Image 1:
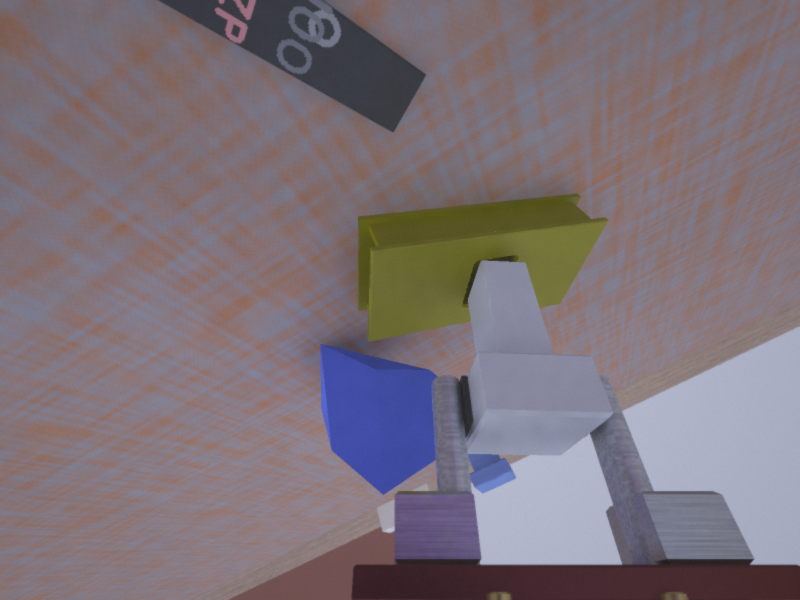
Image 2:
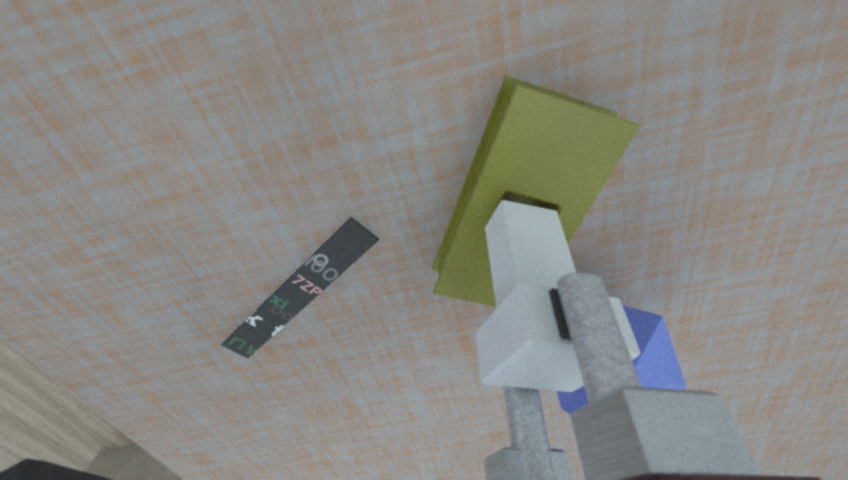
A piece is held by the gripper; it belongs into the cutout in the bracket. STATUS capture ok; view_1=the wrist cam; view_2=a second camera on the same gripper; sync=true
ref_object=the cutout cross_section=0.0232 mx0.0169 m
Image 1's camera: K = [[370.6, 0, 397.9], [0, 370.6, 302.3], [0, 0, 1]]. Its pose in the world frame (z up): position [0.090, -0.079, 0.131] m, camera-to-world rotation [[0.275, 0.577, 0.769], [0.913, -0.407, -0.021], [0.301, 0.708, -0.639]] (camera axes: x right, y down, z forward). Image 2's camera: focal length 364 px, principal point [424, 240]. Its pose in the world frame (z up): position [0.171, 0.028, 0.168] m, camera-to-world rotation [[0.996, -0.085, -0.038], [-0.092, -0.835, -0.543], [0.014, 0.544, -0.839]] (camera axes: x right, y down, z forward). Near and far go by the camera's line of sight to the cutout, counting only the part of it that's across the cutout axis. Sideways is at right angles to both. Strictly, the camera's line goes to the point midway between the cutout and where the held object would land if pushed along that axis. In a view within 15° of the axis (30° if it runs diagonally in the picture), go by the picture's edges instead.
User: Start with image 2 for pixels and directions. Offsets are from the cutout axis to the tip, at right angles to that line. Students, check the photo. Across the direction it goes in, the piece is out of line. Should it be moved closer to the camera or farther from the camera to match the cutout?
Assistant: Farther

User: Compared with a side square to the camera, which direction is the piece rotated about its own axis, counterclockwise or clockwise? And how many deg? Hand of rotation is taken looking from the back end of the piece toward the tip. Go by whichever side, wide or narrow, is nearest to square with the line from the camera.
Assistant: 35° clockwise

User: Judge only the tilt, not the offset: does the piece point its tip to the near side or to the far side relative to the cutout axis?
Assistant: Near side

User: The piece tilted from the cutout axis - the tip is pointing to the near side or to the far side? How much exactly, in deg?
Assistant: 15° to the near side

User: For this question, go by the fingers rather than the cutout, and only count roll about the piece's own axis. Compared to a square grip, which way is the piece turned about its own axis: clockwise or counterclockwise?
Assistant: Clockwise

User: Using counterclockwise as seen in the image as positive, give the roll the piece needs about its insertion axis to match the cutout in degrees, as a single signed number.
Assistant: -2

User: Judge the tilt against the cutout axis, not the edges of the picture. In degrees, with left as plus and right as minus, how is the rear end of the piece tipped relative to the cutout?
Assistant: +9°
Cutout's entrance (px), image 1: [488, 282]
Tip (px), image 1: [495, 283]
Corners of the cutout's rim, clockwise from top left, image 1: [476, 262], [517, 256], [499, 299], [463, 306]
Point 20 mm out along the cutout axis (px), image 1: [514, 320]
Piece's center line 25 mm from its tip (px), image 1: [507, 338]
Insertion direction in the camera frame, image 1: [-0.30, -0.71, 0.64]
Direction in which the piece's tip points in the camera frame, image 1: [0.00, -0.77, 0.63]
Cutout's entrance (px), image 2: [524, 218]
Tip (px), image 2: [520, 220]
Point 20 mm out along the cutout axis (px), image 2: [538, 246]
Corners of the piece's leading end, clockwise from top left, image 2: [501, 199], [558, 211], [536, 238], [484, 228]
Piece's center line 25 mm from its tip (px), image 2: [532, 274]
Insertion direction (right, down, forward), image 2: [-0.01, -0.54, 0.84]
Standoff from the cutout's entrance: 3.3 mm
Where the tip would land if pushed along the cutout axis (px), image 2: [518, 216]
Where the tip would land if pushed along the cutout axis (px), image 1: [491, 277]
